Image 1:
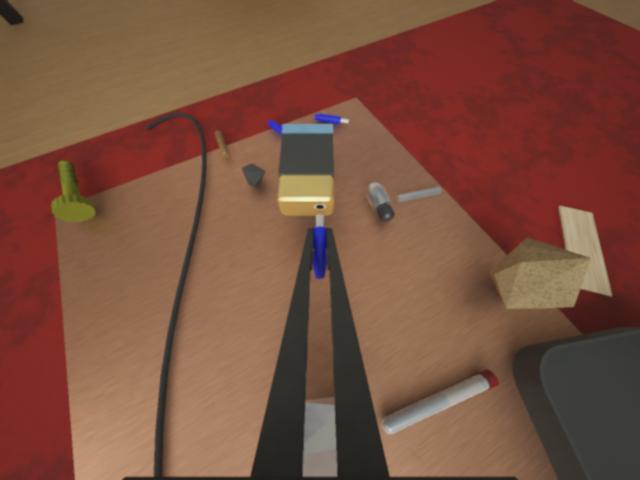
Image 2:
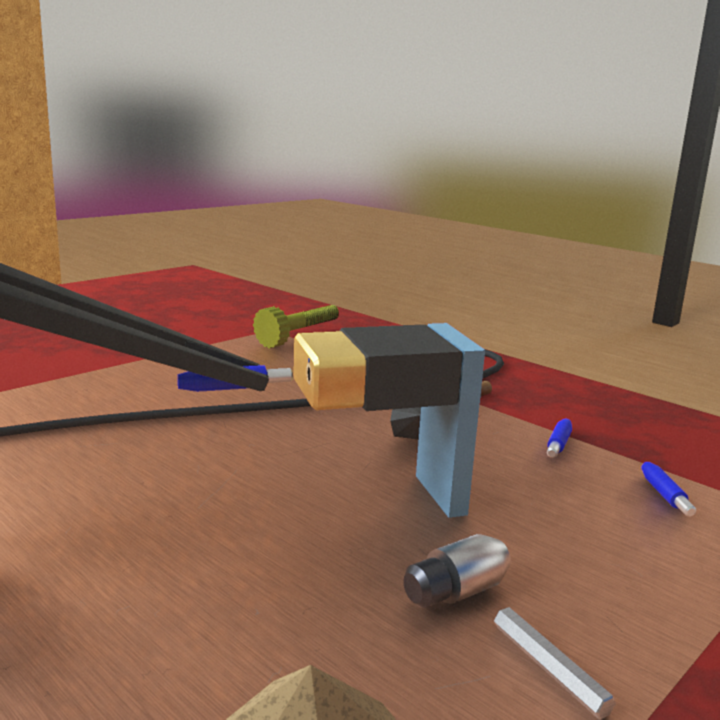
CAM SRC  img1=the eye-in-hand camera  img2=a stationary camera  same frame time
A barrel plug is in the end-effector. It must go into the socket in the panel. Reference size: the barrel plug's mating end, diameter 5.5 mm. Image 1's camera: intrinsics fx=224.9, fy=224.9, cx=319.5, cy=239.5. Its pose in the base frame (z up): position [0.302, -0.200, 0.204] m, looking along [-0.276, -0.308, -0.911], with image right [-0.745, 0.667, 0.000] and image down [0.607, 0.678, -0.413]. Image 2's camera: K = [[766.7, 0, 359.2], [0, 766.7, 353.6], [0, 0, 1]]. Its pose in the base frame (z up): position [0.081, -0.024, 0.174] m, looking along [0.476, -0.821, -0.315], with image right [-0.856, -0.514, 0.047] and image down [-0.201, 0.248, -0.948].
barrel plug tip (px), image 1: (320, 215)
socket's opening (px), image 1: (319, 206)
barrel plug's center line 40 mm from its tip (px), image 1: (319, 270)
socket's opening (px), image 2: (309, 373)
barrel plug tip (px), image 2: (292, 374)
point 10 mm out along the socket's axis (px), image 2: (284, 375)
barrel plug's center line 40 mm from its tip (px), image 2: (190, 380)
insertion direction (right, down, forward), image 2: [0.95, -0.05, 0.29]
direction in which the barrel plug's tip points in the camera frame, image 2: [0.95, -0.05, 0.29]
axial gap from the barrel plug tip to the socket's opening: 7 mm
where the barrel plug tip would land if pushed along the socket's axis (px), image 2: (309, 373)
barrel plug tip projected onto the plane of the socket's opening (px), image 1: (320, 206)
